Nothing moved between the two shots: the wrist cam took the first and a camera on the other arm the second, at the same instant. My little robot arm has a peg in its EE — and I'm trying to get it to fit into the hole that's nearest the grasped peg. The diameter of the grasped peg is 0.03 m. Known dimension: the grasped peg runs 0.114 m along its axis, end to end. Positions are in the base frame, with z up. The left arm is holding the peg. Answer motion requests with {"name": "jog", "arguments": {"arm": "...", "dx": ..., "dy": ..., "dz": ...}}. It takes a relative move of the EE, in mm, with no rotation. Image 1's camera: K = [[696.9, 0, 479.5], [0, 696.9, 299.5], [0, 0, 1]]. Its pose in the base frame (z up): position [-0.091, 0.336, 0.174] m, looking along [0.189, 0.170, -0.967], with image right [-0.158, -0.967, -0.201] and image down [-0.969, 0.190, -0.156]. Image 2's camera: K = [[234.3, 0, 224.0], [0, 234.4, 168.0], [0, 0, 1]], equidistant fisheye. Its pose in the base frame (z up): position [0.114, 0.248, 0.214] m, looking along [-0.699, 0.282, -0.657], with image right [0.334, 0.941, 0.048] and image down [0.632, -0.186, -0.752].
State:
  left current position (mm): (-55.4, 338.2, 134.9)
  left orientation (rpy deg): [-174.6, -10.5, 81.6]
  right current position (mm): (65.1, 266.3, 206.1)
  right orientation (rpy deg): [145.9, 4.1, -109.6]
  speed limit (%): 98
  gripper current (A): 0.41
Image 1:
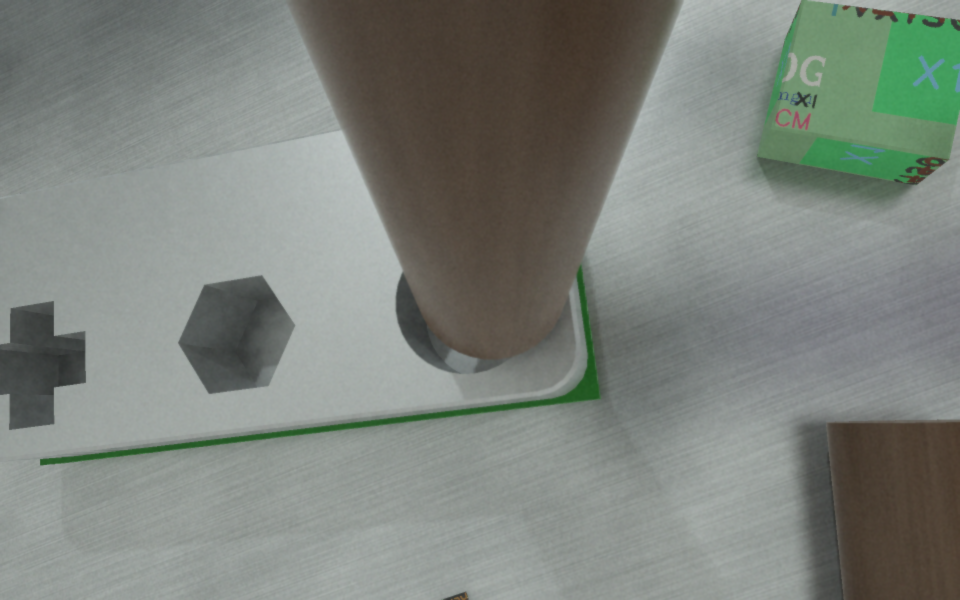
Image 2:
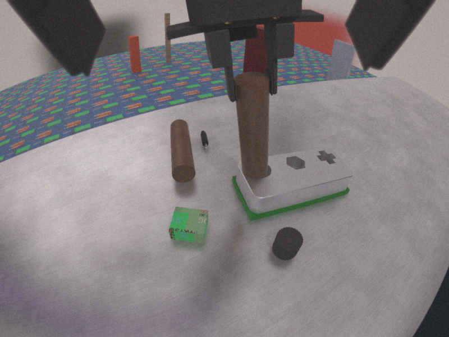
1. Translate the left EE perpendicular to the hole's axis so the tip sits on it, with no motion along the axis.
{"name": "jog", "arguments": {"arm": "left", "dx": -1.1, "dy": 6.2, "dz": 0.0}}
